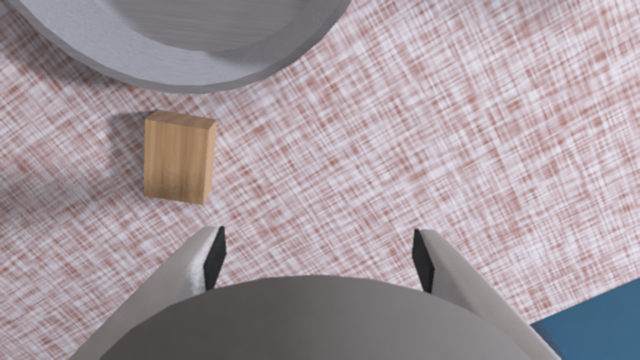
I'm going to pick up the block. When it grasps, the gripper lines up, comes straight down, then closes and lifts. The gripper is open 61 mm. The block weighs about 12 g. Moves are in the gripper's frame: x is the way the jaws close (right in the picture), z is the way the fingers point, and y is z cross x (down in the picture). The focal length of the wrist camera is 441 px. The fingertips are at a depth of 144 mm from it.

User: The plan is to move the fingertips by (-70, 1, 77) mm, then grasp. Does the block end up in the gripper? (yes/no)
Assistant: yes

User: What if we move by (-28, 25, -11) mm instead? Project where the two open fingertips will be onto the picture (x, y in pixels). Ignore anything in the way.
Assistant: (137, 321) and (324, 324)

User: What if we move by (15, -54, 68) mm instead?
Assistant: (285, 44) and (430, 46)

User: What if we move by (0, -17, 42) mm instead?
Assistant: (244, 149) and (396, 151)
